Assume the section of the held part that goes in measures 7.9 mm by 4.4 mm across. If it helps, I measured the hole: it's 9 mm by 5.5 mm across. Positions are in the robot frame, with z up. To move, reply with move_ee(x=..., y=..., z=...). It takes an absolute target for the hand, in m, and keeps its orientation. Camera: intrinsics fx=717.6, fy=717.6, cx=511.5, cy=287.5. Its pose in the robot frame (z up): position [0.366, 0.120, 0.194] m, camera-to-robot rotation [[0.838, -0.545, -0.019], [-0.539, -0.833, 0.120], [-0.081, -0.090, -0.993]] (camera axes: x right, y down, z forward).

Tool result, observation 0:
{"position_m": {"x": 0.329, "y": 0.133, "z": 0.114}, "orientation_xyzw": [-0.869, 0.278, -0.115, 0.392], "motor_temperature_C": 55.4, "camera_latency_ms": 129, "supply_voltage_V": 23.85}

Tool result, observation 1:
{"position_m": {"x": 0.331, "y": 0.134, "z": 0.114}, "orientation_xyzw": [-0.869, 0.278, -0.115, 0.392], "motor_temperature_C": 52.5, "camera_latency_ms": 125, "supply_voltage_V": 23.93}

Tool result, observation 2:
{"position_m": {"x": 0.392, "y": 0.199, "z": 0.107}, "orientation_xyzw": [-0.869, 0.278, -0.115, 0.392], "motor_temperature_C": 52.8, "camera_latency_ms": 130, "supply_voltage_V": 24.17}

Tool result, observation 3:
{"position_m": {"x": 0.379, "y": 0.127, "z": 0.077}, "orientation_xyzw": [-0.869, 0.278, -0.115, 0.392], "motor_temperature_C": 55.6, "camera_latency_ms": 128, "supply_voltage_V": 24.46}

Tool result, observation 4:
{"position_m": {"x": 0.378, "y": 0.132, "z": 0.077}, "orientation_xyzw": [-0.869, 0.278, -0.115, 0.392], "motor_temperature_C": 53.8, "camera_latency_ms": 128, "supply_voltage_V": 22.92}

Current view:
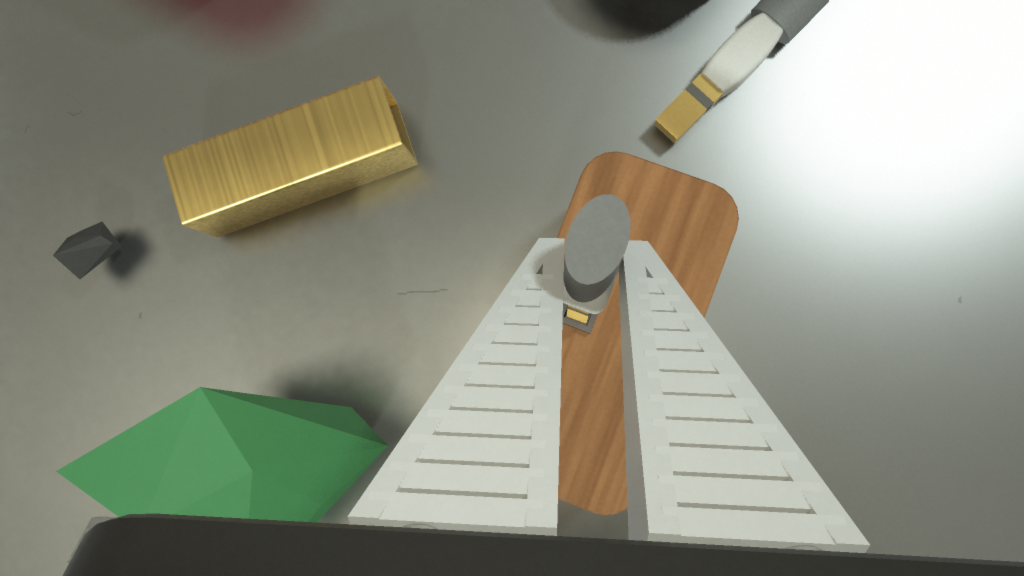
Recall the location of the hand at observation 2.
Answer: {"x": 0.392, "y": 0.199, "z": 0.107}

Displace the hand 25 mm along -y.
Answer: move_ee(x=0.378, y=0.107, z=0.077)

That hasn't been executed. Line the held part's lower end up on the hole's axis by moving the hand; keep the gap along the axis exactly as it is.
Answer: move_ee(x=0.378, y=0.132, z=0.077)
